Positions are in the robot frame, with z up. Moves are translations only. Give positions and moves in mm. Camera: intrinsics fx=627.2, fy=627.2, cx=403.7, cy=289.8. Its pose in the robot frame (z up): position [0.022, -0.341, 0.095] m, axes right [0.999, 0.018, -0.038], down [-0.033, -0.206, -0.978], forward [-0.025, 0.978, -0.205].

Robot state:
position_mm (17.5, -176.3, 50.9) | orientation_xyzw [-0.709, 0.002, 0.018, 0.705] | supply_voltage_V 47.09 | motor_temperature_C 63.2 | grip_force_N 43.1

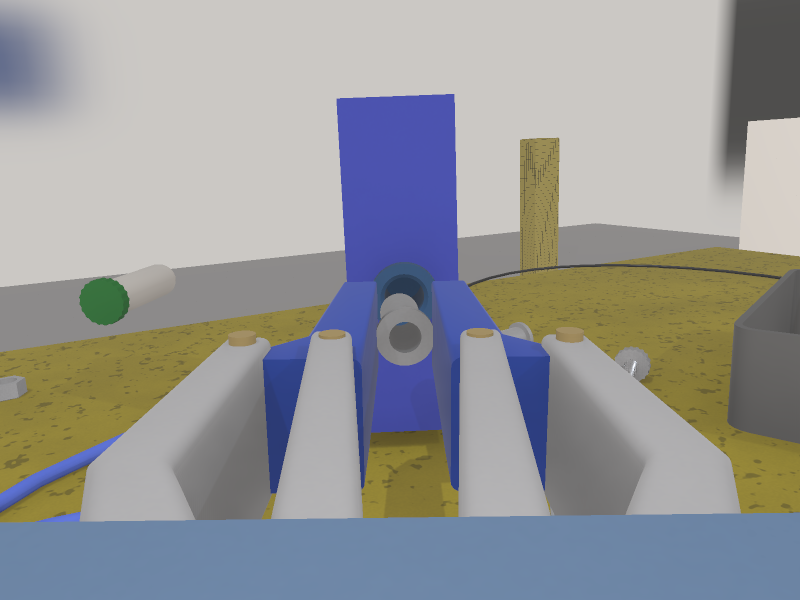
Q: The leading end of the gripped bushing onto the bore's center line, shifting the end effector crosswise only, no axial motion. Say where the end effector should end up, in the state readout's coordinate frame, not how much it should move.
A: (19.3, -176.2, 53.5)
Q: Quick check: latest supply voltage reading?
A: 47.09 V
